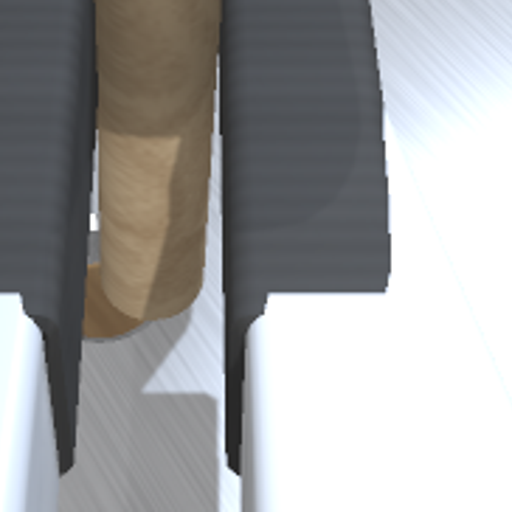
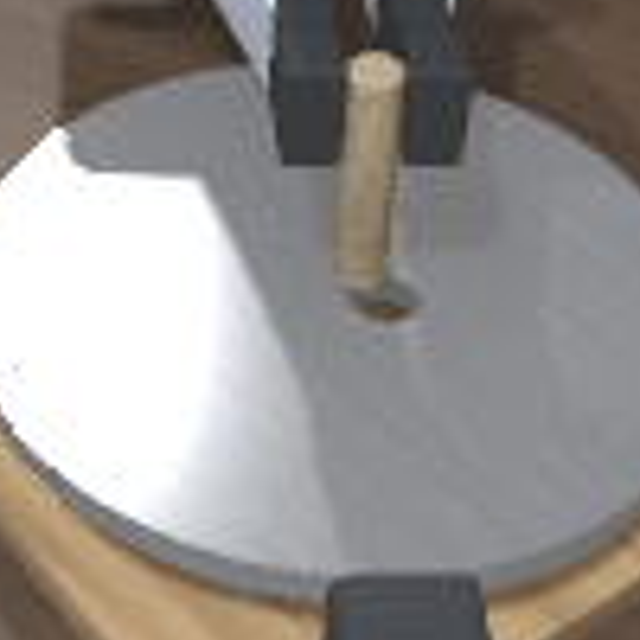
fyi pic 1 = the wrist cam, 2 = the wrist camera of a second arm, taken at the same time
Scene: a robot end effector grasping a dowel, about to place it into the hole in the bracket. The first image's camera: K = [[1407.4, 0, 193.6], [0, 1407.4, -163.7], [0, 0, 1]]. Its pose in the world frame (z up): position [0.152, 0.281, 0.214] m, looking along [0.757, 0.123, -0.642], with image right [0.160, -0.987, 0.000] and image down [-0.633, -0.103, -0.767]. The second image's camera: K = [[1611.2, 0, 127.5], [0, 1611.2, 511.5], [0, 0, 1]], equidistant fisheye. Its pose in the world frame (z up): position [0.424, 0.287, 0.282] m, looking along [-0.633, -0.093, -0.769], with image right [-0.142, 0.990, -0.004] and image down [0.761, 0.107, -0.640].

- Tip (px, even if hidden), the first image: [152, 279]
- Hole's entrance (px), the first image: [102, 275]
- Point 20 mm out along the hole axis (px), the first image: [92, 137]
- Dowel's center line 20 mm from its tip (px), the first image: [155, 137]
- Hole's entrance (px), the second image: [386, 294]
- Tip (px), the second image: [358, 276]
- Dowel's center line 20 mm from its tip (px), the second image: [366, 182]
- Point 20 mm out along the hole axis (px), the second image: [399, 202]
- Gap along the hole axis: 2.4 mm
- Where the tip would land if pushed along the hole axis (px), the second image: [357, 286]
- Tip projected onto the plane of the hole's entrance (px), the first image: [152, 294]
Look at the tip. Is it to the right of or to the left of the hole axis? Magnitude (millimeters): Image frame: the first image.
4.5 mm right
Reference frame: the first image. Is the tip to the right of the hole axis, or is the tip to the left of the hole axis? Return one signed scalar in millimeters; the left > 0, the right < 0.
-4.5
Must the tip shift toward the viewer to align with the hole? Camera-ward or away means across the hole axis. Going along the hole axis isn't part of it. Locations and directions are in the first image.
No
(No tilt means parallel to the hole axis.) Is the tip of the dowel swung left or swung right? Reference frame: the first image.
It's swung left.
